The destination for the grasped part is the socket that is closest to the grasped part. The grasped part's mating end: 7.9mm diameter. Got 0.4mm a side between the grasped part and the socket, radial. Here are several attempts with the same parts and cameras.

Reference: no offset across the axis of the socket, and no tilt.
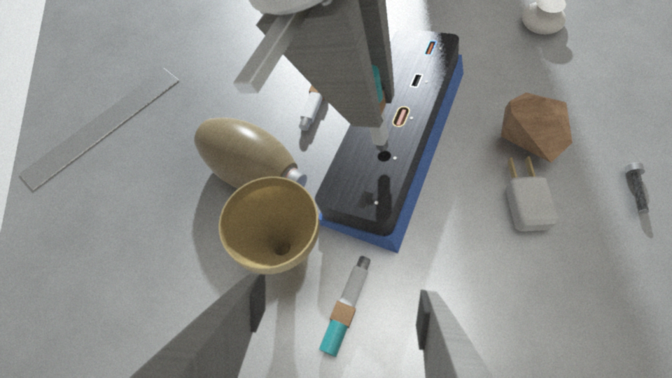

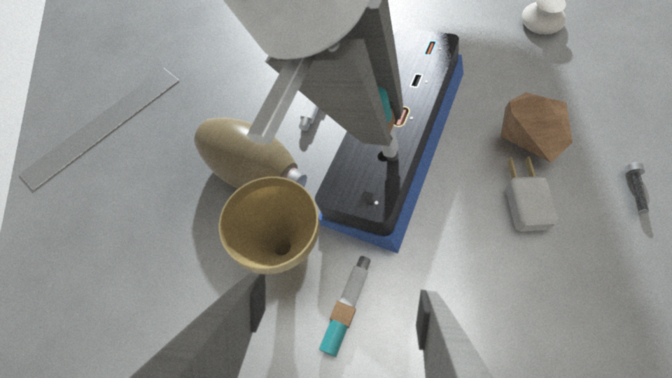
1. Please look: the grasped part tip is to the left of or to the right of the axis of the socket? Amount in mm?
Right, 5.4 mm
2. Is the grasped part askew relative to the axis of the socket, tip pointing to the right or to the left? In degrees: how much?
Right, 3 degrees
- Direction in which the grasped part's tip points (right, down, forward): [0.25, 0.42, 0.87]

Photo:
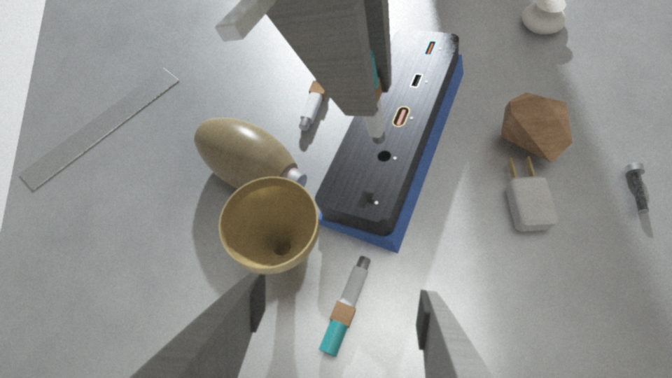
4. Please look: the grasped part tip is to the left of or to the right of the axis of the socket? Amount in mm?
Left, 1.1 mm
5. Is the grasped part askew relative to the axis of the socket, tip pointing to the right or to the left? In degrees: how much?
0 degrees
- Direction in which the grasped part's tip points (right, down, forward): [0.21, 0.52, 0.83]
